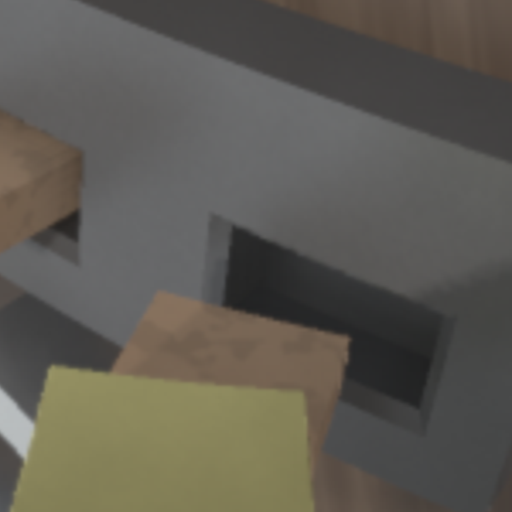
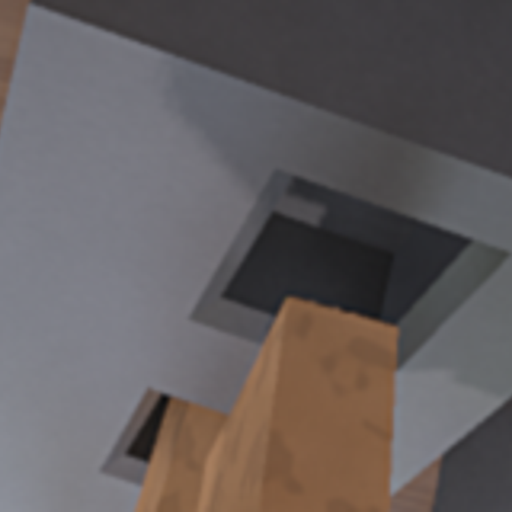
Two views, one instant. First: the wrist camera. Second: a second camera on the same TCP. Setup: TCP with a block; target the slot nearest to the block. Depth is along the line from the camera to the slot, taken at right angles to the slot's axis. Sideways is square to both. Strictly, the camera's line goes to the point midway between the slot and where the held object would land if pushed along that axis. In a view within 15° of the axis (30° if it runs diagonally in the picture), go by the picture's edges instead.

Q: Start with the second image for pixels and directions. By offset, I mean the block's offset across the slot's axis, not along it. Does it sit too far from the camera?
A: Yes.

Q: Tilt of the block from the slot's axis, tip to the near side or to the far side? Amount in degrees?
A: Far side, 16.2°

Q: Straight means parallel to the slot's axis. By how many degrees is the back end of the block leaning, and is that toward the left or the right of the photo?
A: 6.8°, toward the right.

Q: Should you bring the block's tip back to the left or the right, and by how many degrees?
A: The right, 6.8°

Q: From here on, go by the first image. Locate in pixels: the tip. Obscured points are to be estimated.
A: (251, 338)

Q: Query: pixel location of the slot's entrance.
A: (316, 326)

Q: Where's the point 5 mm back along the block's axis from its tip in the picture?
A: (234, 377)

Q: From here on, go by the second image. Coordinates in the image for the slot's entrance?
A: (334, 289)

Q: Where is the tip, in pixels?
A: (299, 388)

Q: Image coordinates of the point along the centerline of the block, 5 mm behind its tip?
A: (290, 466)

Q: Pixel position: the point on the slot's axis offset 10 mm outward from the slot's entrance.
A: (292, 461)

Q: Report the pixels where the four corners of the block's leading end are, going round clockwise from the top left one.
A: (295, 297), (384, 322), (302, 470), (220, 448)

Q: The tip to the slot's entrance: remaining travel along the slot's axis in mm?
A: 4.9 mm

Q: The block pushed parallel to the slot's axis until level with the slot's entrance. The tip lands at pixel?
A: (319, 309)

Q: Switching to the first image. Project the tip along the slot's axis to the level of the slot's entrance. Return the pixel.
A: (282, 310)

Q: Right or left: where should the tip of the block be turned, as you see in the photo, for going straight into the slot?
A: right

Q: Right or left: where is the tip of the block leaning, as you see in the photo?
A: left
